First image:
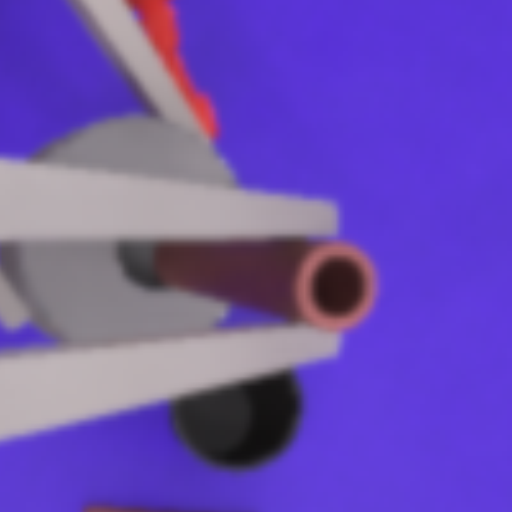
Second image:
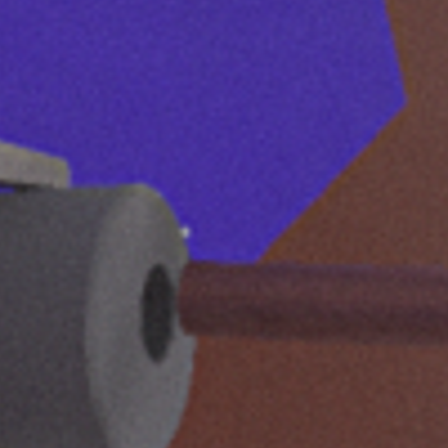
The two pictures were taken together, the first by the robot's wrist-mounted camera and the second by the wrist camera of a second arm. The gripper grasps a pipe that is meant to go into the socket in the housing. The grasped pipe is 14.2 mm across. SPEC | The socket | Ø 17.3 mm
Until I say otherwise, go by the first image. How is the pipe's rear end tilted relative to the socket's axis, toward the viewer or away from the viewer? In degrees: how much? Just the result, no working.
0°
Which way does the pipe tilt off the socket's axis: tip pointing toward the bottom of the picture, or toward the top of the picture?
up
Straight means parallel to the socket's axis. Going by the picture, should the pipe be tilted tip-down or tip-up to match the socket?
tip-down
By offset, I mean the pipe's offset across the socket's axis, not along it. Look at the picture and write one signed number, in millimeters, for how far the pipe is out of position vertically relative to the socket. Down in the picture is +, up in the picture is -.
+1.7 mm
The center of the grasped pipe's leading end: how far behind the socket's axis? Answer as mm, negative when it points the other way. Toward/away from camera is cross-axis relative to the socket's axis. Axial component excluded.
4.8
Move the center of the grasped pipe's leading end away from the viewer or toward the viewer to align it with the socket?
toward
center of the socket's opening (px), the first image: (157, 248)
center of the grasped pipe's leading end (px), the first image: (185, 256)
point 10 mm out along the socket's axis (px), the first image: (172, 248)
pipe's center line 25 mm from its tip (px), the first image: (228, 265)
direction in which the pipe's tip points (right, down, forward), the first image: [-0.46, -0.06, 0.88]
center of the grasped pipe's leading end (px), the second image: (188, 298)
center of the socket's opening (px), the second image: (159, 314)
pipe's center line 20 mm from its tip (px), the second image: (293, 302)
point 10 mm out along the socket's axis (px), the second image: (210, 314)
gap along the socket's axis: 4.3 mm
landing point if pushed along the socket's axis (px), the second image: (166, 298)
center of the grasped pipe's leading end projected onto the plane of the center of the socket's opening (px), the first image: (178, 256)
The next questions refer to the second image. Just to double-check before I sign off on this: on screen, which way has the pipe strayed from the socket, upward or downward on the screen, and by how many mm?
Upward, 3.0 mm
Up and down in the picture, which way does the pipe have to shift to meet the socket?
Down
